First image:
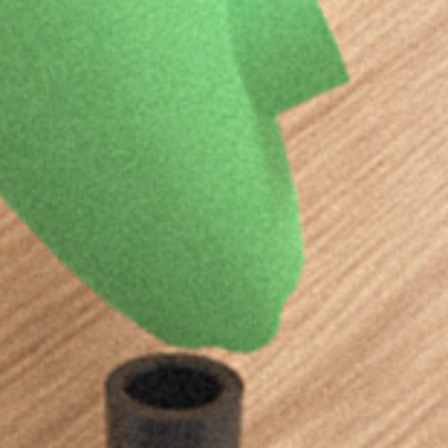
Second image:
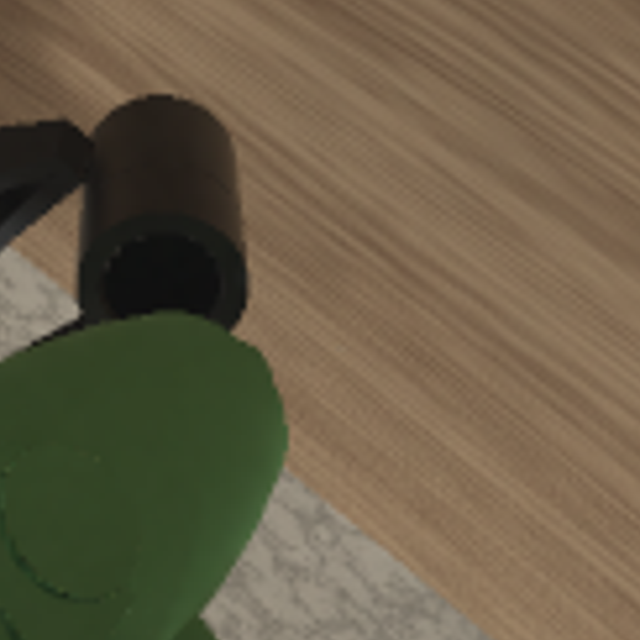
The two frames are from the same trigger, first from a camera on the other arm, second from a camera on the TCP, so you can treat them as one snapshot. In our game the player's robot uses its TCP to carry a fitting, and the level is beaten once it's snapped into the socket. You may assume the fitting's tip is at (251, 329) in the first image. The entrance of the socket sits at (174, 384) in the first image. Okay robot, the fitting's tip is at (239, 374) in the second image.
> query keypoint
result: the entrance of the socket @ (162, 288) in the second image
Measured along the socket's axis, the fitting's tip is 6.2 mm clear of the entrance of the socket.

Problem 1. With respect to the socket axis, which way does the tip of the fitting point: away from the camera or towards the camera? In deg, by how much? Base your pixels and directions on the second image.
away, 9°

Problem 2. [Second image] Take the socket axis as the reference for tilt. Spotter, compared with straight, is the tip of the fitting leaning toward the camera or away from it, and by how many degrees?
Away from the camera, 9°

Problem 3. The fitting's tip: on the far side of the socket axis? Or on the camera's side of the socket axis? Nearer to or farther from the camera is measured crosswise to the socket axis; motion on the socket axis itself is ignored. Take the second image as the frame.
far side

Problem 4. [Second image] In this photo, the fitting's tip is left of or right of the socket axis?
right
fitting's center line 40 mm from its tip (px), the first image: (67, 24)
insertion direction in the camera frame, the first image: [-0.01, 0.95, 0.32]
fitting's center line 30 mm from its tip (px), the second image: (38, 537)
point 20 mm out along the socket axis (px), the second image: (162, 423)
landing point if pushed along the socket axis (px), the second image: (236, 335)
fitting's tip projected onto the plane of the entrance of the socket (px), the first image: (248, 379)
